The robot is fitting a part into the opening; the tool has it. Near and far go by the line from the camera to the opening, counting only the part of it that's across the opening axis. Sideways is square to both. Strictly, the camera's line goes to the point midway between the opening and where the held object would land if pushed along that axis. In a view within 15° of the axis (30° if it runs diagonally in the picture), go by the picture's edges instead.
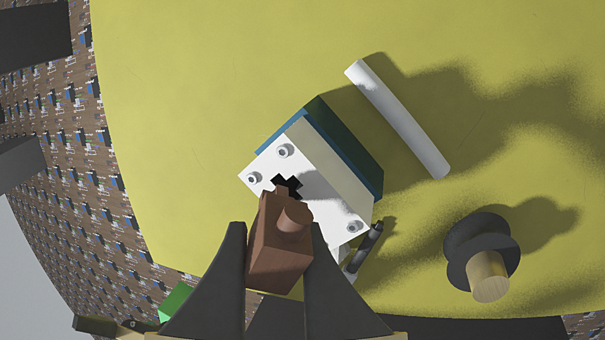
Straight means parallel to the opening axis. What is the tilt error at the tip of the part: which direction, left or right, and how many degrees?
Left, 21°
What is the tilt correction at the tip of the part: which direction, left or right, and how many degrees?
Right, 21°
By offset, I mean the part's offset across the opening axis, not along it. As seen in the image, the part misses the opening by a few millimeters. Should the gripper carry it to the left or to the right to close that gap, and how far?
To the right, 1 mm
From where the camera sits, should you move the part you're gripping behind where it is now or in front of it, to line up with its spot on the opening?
In front
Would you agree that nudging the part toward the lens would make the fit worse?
No
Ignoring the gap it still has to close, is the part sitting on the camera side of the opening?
No
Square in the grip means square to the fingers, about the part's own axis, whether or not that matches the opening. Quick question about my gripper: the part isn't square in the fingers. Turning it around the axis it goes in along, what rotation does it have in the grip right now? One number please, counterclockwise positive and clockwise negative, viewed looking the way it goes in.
-20°
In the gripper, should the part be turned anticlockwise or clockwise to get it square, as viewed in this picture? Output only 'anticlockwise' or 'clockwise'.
anticlockwise
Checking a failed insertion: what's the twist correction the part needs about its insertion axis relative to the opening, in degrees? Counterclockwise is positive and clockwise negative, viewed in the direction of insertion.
-22°
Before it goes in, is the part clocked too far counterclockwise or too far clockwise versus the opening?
counterclockwise
